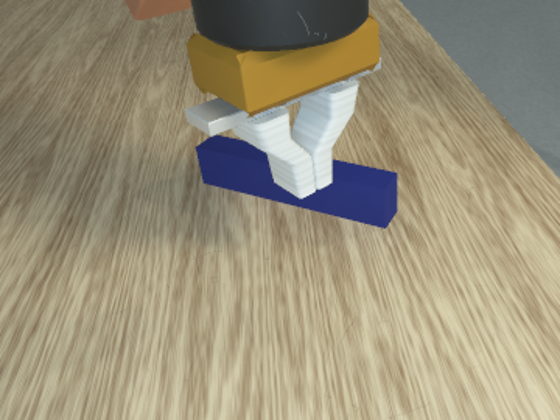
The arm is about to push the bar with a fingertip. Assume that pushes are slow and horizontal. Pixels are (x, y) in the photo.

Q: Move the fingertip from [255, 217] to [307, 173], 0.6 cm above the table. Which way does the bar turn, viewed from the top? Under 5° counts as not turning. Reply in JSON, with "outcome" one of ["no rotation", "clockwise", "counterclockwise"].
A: {"outcome": "clockwise"}
